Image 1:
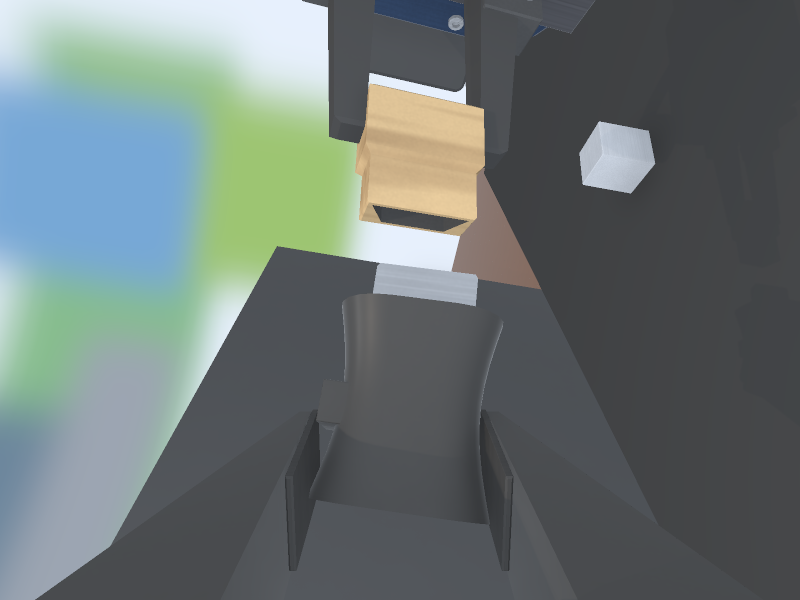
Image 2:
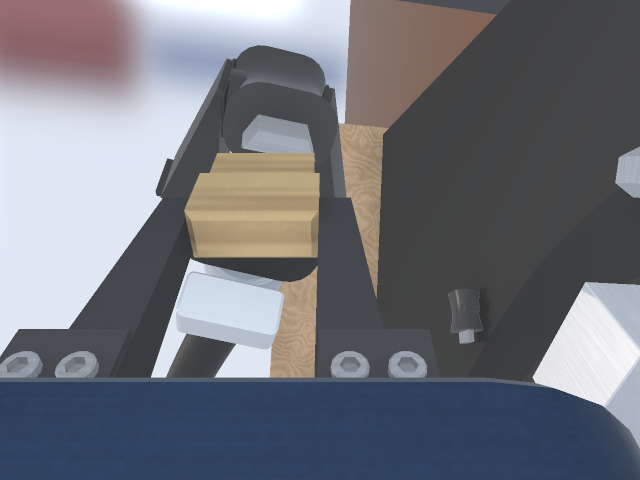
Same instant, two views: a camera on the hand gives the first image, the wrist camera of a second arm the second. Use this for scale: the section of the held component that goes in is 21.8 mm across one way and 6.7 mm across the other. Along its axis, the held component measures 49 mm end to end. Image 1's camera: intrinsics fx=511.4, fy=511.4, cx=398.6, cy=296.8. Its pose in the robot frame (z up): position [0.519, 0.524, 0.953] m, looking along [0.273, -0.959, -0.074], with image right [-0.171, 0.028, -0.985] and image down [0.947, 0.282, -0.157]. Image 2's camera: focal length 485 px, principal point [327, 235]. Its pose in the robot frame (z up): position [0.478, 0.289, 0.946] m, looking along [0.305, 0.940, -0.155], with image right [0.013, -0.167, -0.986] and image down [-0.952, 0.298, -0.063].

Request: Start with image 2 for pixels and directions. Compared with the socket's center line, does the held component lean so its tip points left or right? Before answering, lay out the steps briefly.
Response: Tip at [281, 145]
30 mm back along its center line: [279, 106]
If it were straight, that would be at [288, 105]
The difference has a component of 8.7 px left
At about 3.02 px/mm, that's 8.7 / 3.02 = 2.9 mm
Its rear end leans asin(2.9 / 30) = 6° that way, so its tip points right
Answer: Right
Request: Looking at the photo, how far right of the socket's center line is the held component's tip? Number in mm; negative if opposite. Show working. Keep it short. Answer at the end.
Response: Tip at [281, 145], socket at [267, 168]
Gap along the axis ≈ 12.6 mm
Pushed straight in, it lands at [278, 167]
Its miss has a component of 10.1 px right
Scale that way ≈ 3.82 px/mm
Offset = 10.1 / 3.82 = 2.6 mm
Answer: 2.6
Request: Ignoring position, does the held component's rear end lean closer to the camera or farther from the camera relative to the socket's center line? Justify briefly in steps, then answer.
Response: Tip at [281, 145]
30 mm back along its center line: [279, 106]
If it were straight, that would be at [288, 105]
The difference has a component of 2.5 px farther from the camera
At about 2.85 px/mm, that's 2.5 / 2.85 = 0.9 mm
Its rear end leans asin(0.9 / 30) = 2° that way, so its tip points closer to the camera
Answer: Farther
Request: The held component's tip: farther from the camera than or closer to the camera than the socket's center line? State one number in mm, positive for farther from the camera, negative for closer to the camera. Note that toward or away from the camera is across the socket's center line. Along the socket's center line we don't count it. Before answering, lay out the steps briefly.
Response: Image 2: tip at [281, 145], socket at [267, 168]
Image 1: tip at [427, 274], socket at [417, 220]
Let g be the gap along the axis, d the offset away from image 2's camera, and s the offset to the right in image 2
s ≈ 2.6 mm
In image 2 it looks 7.3 mm out along the axis: 0.5 g - 0.87 d + 0.02 s = 7.3
In image 1 it looks 11.8 mm out along the axis: 0.89 g - 0.46 d + 0.03 s = 11.8
Solving: g = 12.6 mm, d = -1.1 mm
Answer: -1.1
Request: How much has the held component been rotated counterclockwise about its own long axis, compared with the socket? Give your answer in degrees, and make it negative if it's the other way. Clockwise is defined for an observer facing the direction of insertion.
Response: 15
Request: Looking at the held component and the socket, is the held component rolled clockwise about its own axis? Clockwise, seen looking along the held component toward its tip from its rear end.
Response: No
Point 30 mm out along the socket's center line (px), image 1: [413, 349]
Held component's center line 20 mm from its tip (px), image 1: [416, 362]
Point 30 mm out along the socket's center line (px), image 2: [276, 122]
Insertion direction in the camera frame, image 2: [0.00, 0.60, -0.80]
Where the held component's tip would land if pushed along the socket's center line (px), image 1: [428, 223]
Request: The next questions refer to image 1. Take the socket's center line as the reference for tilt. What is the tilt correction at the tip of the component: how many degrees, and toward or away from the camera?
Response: 2° toward the camera
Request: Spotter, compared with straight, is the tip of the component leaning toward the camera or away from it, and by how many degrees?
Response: Away from the camera, 2°
